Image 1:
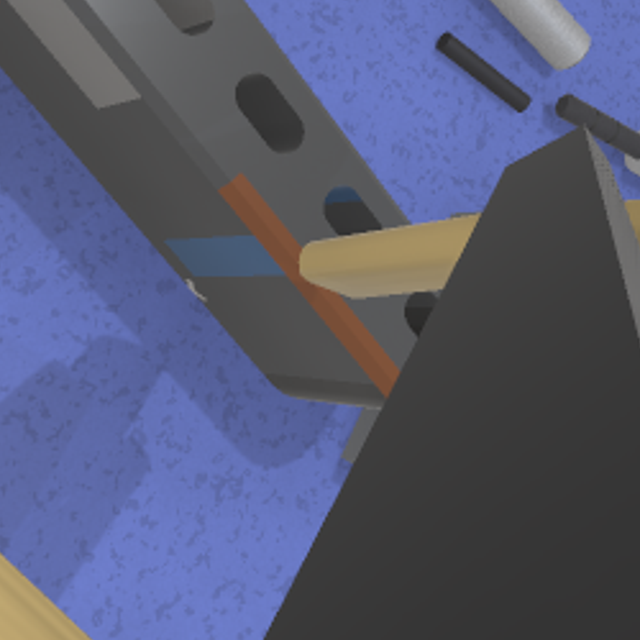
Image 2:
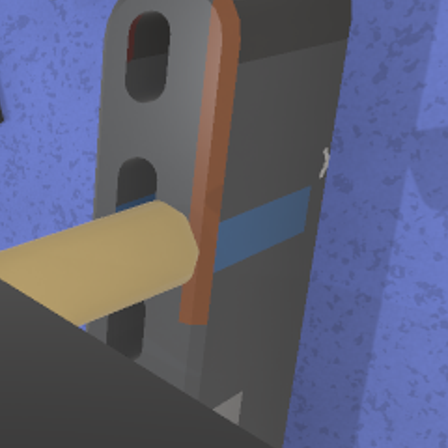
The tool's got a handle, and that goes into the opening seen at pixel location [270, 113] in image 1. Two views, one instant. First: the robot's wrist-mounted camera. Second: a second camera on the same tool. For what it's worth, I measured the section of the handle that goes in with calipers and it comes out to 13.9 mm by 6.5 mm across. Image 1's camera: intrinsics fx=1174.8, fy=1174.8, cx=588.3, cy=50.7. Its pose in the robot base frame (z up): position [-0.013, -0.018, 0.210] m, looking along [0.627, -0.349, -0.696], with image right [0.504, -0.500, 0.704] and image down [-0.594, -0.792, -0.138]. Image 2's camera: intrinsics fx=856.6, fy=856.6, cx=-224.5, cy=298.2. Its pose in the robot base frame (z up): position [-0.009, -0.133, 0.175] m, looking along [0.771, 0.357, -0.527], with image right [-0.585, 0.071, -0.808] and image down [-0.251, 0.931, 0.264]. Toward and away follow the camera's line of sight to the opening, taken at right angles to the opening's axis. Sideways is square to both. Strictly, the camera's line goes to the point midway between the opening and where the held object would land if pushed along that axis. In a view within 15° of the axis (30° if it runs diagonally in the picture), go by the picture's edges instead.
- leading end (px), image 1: (321, 271)
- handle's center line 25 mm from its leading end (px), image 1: (423, 258)
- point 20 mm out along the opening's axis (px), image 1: (339, 100)
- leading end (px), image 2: (182, 237)
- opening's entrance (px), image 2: (125, 325)
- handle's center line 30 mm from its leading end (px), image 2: (50, 285)
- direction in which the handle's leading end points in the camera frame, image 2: [0.85, -0.26, 0.46]
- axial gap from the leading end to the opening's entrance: 0.0081 m
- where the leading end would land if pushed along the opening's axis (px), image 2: (210, 225)
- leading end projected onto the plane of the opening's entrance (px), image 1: (294, 272)
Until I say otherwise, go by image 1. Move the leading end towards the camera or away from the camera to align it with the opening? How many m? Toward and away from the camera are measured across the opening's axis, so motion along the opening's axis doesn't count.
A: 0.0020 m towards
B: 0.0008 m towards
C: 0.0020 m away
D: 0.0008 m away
A
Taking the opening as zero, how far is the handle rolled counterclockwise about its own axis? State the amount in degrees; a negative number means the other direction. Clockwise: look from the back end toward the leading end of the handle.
28
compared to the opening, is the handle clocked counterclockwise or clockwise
counterclockwise
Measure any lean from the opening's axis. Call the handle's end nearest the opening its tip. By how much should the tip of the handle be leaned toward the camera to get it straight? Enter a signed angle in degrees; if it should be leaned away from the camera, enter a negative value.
-3°
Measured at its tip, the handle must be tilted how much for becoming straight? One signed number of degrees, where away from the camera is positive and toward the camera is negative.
+3°
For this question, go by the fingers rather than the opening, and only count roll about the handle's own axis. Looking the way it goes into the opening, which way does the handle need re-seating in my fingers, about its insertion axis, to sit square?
Clockwise
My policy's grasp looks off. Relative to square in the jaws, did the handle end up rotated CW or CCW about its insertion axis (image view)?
CCW
